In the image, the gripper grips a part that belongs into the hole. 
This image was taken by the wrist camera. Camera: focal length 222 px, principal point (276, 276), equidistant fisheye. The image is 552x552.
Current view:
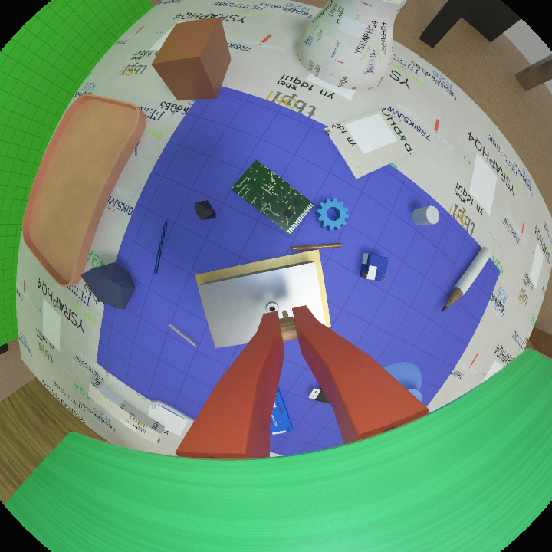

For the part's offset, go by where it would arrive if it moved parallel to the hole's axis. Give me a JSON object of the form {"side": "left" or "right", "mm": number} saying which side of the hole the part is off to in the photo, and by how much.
{"side": "right", "mm": 9.8}

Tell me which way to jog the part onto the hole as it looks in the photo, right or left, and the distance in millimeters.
Left, 9.8 millimeters
